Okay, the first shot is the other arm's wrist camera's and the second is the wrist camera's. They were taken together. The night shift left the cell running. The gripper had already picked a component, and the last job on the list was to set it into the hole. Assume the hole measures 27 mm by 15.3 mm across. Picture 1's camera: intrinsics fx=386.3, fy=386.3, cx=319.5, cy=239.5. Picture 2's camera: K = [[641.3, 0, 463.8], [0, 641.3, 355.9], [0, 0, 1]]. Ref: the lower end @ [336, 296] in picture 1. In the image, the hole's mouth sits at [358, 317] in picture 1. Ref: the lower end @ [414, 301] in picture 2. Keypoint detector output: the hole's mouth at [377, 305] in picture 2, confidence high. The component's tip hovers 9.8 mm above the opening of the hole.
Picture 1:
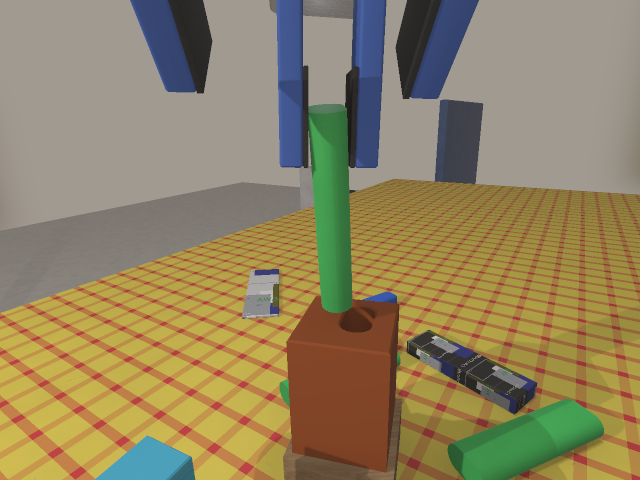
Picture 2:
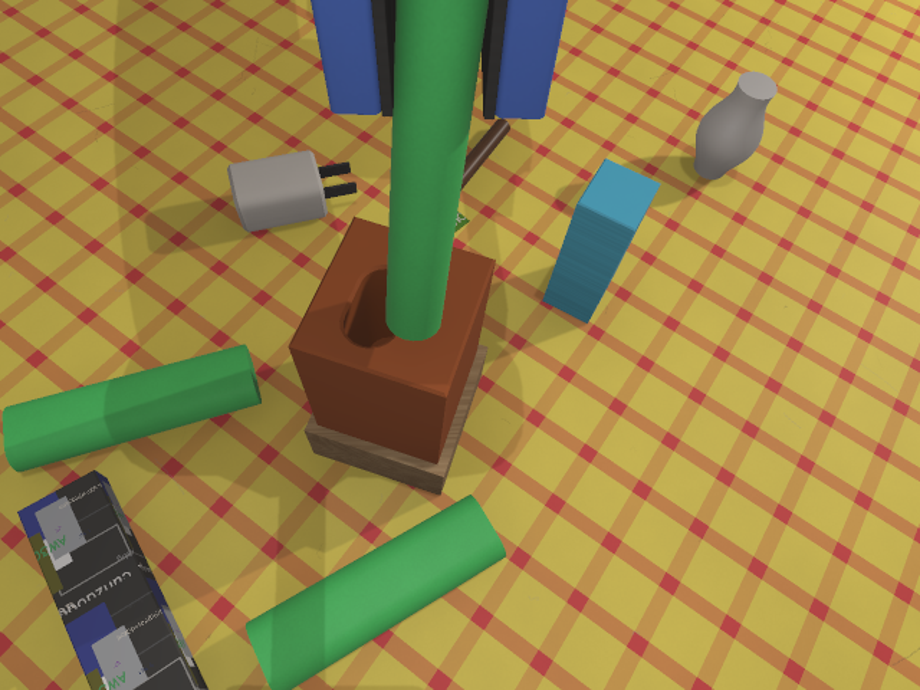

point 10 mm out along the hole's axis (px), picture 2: [376, 286]
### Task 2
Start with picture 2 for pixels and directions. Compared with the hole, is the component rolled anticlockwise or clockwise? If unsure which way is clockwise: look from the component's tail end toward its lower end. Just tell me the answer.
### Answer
anticlockwise
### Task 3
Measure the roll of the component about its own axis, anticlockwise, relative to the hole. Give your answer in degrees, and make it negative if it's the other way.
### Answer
18
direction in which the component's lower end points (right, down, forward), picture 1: [0.06, 0.89, 0.44]
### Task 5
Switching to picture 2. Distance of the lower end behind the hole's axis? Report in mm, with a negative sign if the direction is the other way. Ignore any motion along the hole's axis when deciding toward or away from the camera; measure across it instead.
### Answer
-5
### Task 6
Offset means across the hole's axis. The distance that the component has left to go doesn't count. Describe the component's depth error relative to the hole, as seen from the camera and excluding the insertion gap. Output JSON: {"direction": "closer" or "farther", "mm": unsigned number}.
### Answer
{"direction": "closer", "mm": 5}
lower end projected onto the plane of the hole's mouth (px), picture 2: [413, 319]
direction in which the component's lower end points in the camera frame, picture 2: [-0.12, 0.57, 0.81]
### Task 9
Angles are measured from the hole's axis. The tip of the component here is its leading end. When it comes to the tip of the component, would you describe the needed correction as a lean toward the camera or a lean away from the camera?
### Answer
Away
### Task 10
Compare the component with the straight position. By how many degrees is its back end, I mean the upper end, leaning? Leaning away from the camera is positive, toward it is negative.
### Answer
+9°
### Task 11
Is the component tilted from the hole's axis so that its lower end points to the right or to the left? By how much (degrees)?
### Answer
left, 3°
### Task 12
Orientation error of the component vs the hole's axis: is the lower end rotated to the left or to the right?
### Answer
left
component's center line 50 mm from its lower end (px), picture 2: [427, 149]
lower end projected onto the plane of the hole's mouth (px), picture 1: [336, 314]
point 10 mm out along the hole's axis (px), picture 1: [358, 299]
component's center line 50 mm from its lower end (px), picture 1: [331, 202]
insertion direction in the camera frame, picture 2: [-0.08, 0.44, 0.89]
